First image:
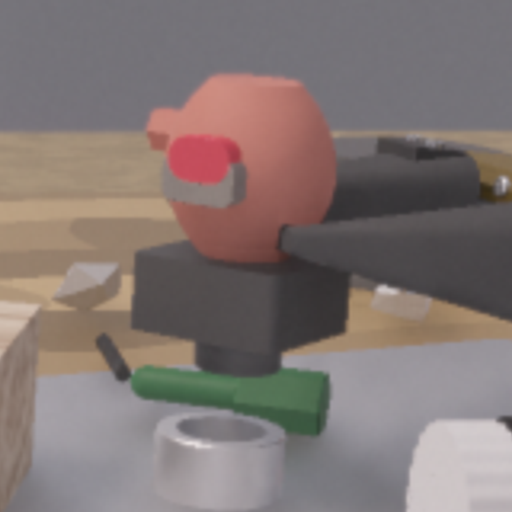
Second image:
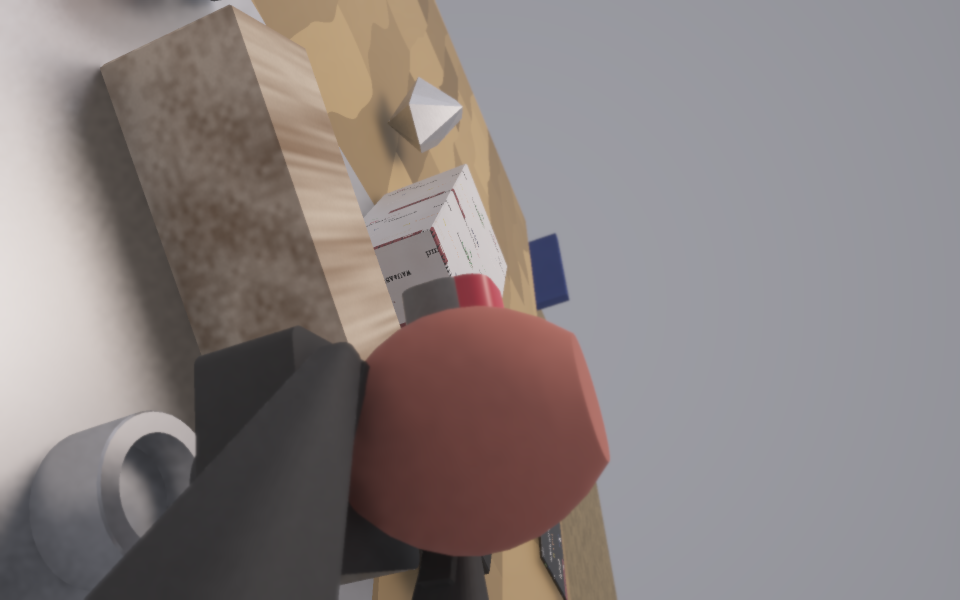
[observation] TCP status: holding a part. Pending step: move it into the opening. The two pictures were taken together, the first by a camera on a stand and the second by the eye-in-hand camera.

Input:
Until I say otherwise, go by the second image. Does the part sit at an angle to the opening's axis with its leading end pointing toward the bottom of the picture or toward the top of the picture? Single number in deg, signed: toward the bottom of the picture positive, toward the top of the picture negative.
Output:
-1

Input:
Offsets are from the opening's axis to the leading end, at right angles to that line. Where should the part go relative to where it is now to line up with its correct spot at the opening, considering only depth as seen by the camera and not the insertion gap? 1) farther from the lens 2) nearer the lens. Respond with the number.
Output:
1

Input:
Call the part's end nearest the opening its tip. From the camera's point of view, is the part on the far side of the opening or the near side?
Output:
The near side
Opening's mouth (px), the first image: [221, 429]
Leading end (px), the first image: [237, 367]
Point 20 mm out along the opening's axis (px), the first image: [227, 343]
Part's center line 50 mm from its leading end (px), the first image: [251, 148]
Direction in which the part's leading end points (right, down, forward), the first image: [-0.07, 0.98, 0.18]
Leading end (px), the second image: [227, 490]
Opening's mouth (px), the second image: [164, 488]
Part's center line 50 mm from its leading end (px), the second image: [497, 420]
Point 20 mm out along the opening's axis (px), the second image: [258, 460]
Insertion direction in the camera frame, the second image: [-0.93, 0.30, 0.22]
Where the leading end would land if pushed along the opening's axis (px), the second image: [161, 509]
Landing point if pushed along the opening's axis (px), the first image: [232, 426]
